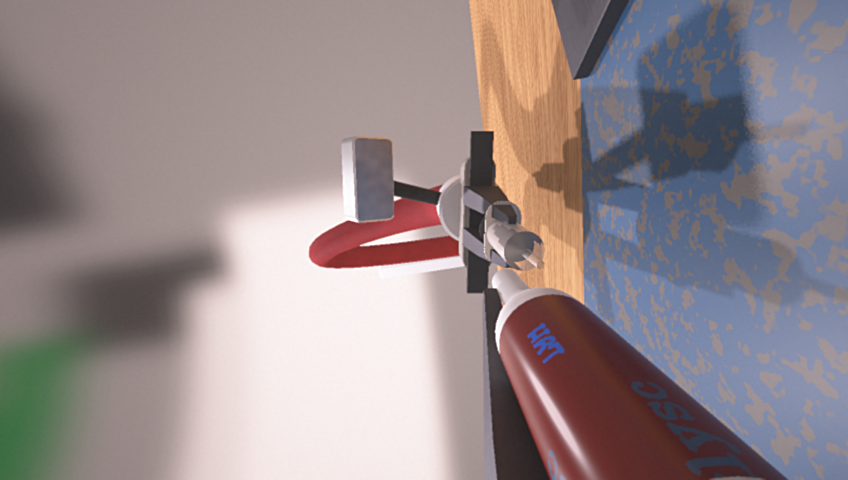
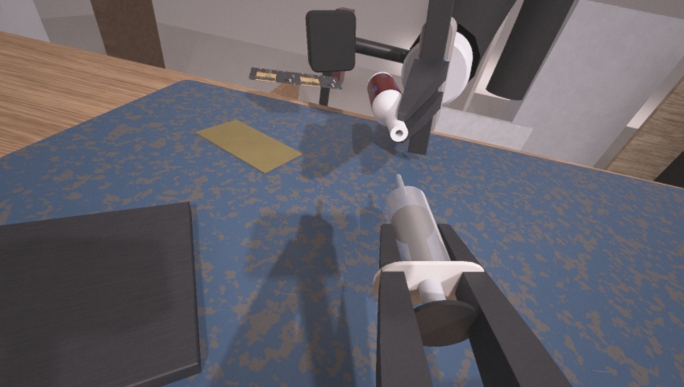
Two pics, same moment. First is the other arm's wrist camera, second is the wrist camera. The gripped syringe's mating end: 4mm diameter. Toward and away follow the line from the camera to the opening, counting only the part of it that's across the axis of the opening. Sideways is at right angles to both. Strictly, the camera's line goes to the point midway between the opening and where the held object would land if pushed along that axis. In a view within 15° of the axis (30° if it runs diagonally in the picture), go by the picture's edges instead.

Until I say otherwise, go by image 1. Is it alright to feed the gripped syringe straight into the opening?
Not yet. Shift the gripped syringe 17.8 mm left and 1.4 mm down in the image. Then slide it straight in.
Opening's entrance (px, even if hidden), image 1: (505, 281)
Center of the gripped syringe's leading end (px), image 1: (540, 265)
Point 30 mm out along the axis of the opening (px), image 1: (490, 260)
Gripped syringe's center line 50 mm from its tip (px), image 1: (510, 240)
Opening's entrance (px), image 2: (399, 133)
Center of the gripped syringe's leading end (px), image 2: (397, 176)
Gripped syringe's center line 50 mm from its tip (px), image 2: (416, 241)
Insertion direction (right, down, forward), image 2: [0.01, -0.58, 0.82]
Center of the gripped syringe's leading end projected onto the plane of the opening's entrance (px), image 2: (393, 161)
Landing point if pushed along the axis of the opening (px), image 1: (555, 277)

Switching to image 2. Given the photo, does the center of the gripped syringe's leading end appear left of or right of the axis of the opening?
Left

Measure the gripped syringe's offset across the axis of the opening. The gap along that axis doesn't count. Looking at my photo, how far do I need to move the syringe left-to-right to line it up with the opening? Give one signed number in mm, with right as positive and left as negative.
+8.0 mm
